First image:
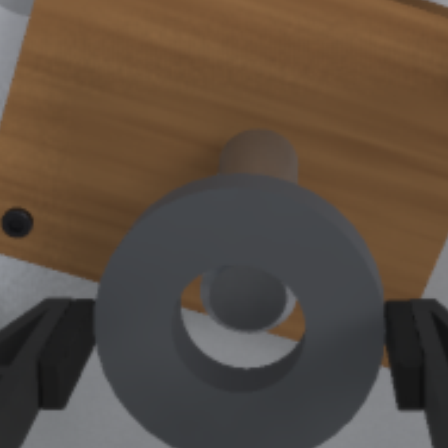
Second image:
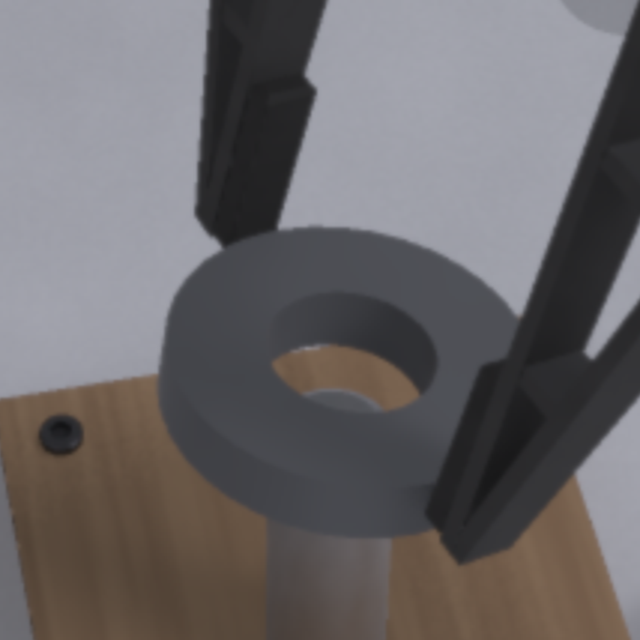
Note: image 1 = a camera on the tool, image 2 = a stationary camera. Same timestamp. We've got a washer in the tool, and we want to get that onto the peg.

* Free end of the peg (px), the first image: (248,297)
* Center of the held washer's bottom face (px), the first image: (244,307)
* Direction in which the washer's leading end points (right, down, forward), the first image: [0.08, -0.15, 0.99]
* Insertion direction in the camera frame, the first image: [0.01, -0.34, 0.94]
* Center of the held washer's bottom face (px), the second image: (339,404)
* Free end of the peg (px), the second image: (332,432)
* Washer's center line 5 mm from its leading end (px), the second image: (350,356)
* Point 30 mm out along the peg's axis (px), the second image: (341,166)
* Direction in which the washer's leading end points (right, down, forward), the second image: [-0.08, 0.72, 0.69]
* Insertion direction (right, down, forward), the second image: [0.07, 0.62, 0.78]
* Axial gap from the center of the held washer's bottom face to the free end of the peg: 3 mm
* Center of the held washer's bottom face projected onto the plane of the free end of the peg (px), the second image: (339,427)
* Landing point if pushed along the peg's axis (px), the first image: (246,291)

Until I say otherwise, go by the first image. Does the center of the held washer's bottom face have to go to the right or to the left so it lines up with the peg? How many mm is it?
0 mm

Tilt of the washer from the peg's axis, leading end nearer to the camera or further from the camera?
Further

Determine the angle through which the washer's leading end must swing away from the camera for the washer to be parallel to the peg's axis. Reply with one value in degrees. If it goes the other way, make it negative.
-11

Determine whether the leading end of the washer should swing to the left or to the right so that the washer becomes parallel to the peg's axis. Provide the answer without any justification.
Left

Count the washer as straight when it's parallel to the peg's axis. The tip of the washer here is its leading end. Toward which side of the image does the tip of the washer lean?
Right

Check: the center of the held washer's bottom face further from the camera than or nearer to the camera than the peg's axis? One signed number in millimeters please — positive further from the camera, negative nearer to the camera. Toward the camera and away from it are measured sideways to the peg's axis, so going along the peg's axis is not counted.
-1

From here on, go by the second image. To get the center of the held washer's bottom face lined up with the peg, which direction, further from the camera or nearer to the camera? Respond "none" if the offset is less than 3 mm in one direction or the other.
none
